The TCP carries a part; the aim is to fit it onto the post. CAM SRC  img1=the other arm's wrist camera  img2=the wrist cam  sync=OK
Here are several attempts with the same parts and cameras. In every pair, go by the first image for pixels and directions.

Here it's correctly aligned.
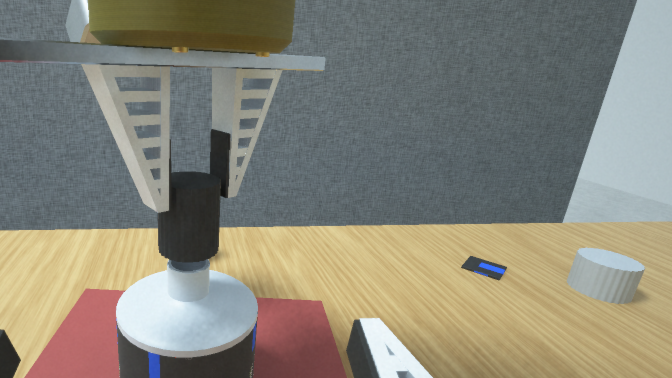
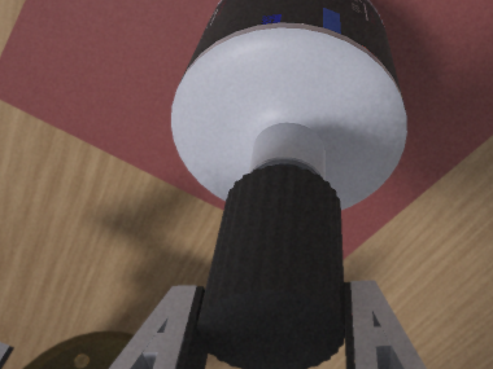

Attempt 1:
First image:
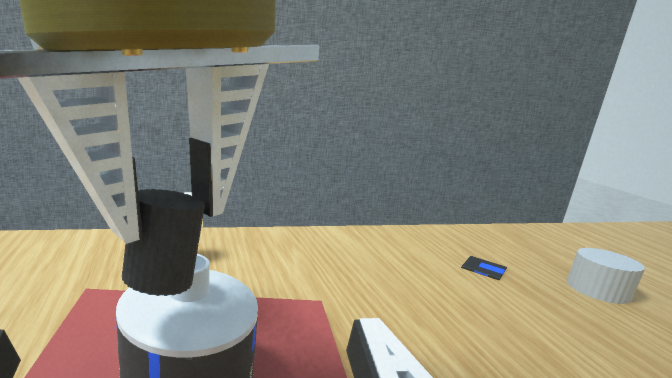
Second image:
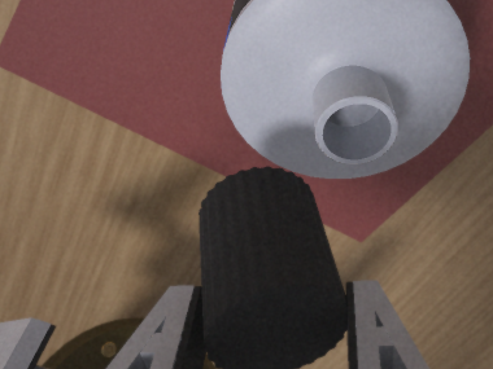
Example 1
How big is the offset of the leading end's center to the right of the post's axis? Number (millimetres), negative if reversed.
-12
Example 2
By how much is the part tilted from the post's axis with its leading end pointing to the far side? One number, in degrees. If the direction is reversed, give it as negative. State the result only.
-5
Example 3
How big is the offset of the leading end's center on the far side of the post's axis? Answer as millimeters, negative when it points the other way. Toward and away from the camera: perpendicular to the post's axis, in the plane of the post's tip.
-25

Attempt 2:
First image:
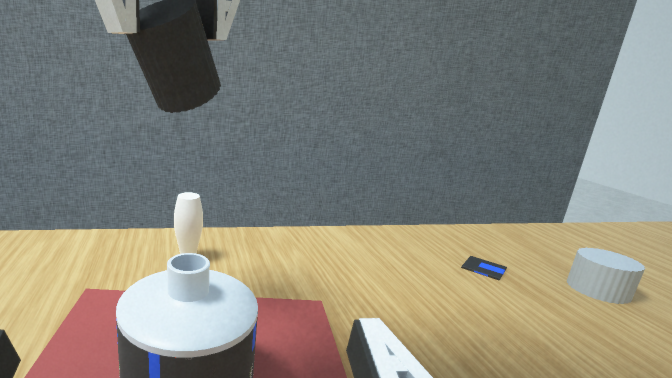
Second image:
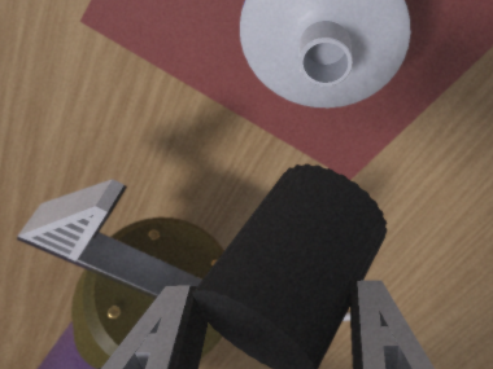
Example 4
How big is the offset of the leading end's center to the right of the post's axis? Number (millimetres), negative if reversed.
0
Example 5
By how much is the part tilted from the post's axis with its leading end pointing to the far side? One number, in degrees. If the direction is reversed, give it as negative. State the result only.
23
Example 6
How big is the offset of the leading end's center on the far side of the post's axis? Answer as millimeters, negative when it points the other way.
3

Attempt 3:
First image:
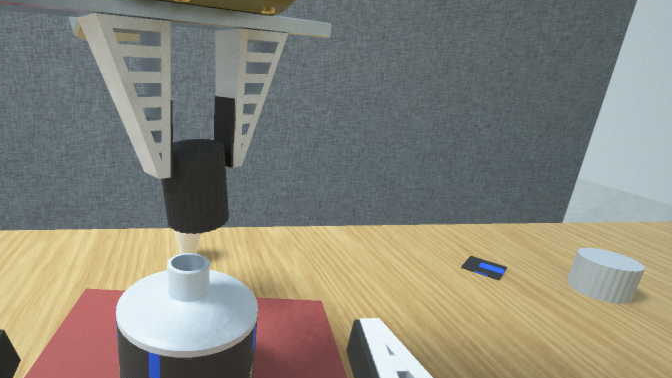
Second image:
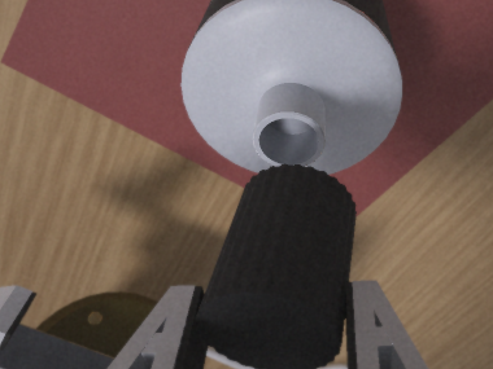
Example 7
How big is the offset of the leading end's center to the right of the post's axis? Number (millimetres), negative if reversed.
4
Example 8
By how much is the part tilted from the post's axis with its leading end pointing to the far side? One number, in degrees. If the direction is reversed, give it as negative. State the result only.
5
